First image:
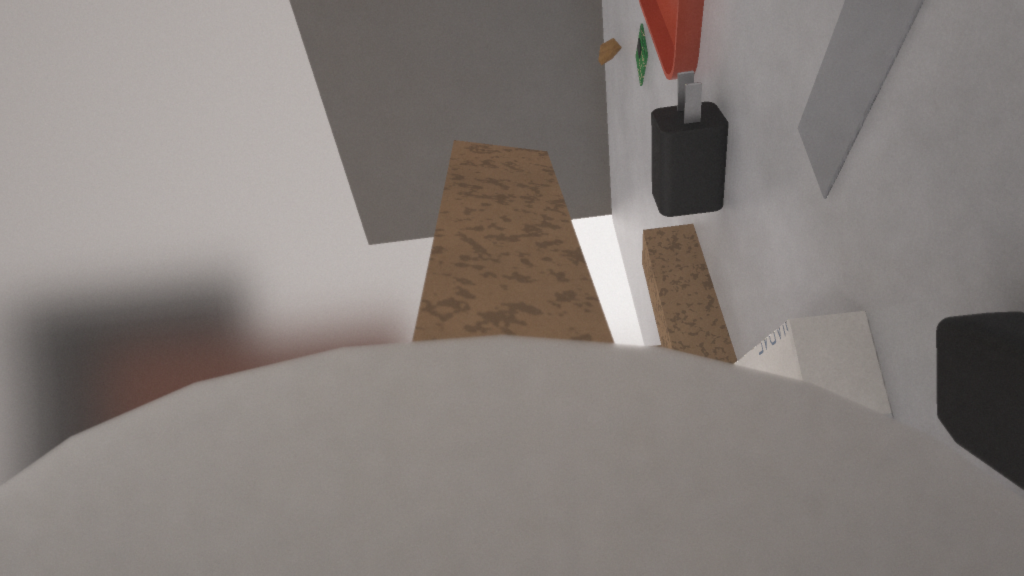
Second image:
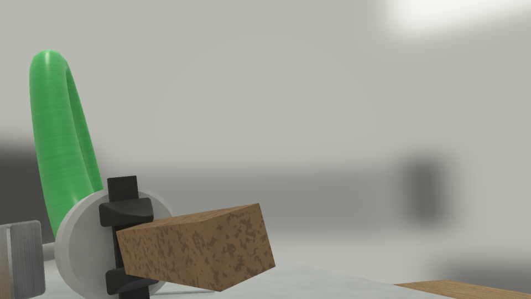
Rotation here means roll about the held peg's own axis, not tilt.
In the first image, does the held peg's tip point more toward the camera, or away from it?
Away
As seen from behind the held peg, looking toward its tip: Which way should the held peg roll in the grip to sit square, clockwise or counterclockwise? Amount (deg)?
Counterclockwise, 7°
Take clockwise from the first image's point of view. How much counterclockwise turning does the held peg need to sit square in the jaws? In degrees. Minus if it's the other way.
7
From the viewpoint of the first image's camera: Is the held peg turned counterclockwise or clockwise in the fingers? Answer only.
Clockwise
